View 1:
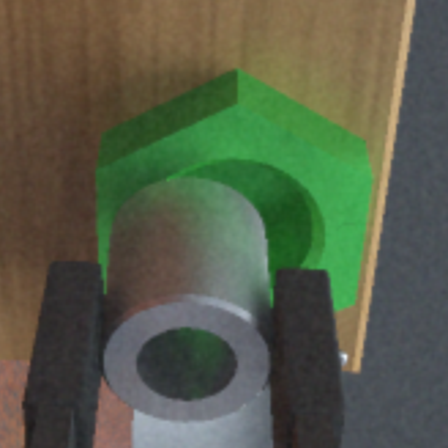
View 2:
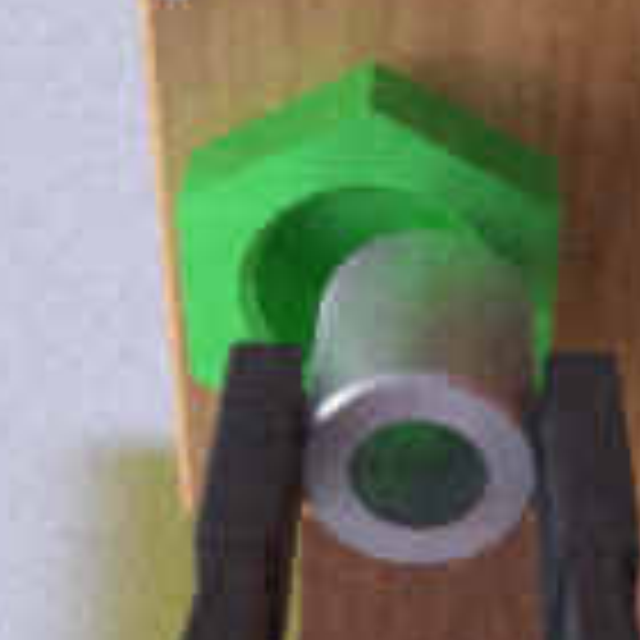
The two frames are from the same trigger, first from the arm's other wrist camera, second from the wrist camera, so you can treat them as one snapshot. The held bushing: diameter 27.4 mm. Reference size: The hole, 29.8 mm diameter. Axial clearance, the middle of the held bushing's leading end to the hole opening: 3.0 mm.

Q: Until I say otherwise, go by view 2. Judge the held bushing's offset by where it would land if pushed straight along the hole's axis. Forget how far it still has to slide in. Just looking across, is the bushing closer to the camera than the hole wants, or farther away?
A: farther away
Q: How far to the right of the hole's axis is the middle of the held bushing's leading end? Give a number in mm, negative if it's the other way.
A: 7.7
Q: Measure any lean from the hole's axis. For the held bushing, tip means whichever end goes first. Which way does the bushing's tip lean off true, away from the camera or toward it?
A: Away
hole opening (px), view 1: (230, 239)
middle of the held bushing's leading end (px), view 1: (187, 241)
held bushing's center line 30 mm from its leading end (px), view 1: (186, 361)
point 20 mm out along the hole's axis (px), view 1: (231, 311)
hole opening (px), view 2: (368, 298)
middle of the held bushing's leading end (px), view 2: (427, 323)
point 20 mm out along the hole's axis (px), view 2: (360, 395)
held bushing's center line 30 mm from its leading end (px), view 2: (418, 471)
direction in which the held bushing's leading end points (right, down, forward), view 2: [0.05, -0.56, 0.83]
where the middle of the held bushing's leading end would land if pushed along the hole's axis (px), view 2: (427, 309)
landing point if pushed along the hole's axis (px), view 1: (187, 231)
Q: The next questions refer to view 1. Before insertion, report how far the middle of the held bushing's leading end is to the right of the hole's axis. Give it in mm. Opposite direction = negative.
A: -7.6
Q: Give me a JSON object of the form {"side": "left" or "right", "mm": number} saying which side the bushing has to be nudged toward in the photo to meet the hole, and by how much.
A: {"side": "right", "mm": 7.6}
